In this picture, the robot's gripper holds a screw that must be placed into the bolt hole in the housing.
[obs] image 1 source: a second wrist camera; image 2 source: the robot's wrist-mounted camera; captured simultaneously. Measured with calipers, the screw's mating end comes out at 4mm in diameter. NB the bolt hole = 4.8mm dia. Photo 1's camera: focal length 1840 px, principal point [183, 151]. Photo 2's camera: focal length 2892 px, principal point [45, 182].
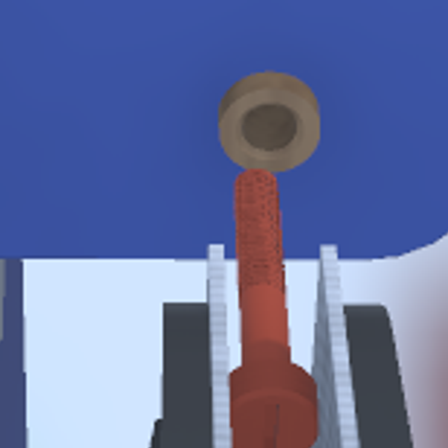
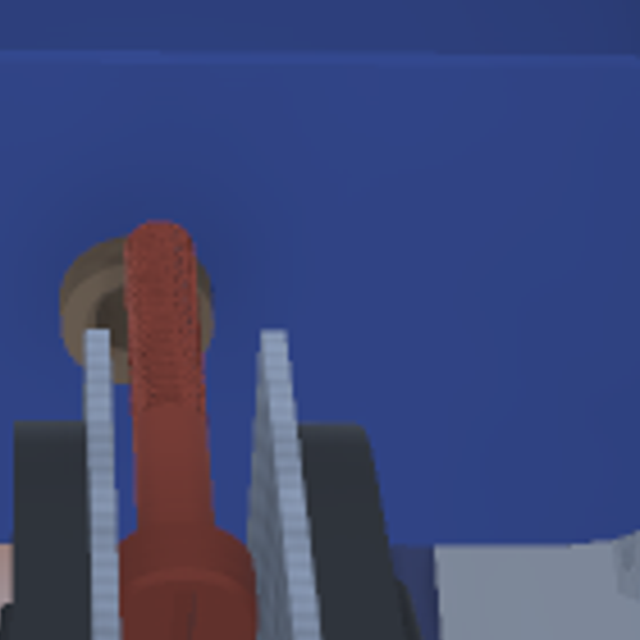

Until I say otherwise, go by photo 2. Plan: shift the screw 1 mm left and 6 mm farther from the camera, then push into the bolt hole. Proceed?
Yes. It's already straight, so go ahead.
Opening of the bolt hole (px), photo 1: [269, 131]
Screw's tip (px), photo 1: [255, 185]
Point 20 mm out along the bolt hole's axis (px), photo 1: [280, 275]
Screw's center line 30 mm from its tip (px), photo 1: [269, 418]
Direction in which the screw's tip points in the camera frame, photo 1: [0.00, -0.57, 0.82]
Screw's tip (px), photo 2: [158, 247]
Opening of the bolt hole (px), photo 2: [137, 325]
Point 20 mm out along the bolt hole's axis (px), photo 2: [148, 559]
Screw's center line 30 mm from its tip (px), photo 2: [181, 614]
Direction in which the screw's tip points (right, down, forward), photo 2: [0.00, -0.57, 0.82]
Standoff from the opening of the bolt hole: 0 mm
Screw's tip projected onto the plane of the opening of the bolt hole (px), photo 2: [158, 245]
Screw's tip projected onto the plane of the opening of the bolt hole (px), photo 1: [255, 184]
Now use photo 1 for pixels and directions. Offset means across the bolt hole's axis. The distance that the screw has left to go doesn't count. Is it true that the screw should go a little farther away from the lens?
No
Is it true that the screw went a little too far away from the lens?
Yes
